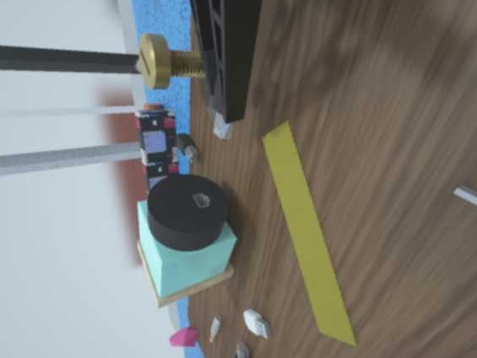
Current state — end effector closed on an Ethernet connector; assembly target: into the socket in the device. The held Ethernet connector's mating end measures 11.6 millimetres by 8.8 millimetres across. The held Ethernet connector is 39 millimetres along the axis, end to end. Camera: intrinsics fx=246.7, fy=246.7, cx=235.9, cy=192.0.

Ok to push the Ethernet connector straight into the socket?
No. Swing the Ethernet connector's rear end 11.1 degrees toward the camera, pivoting on its tip. Turn it 5.1 degrees counterclockwise, as seen from its rear end. Shift the Ethernet connector 5 mm left and 3 mm toward the camera. Then push it straight in.
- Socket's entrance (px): (201, 200)
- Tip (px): (221, 135)
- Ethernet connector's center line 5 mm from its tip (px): (222, 128)
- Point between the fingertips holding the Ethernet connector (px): (225, 104)
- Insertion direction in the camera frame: [-0.22, 0.70, 0.68]
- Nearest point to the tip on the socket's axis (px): (213, 136)
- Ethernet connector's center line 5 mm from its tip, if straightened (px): (222, 128)
